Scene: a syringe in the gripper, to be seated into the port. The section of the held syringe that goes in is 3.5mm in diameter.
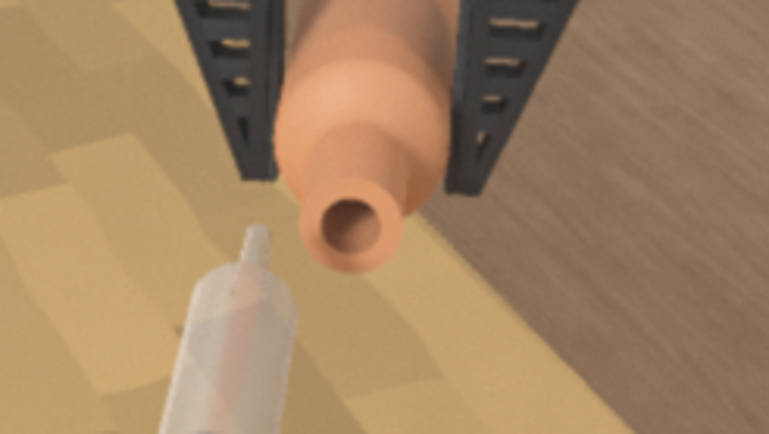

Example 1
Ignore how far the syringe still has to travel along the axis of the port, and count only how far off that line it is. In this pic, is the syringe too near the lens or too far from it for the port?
Too near

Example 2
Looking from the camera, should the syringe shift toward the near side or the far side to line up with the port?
Far side

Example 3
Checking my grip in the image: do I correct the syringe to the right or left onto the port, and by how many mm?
Right, 10.5 mm

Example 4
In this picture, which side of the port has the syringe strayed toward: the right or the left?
It has strayed toward the left.
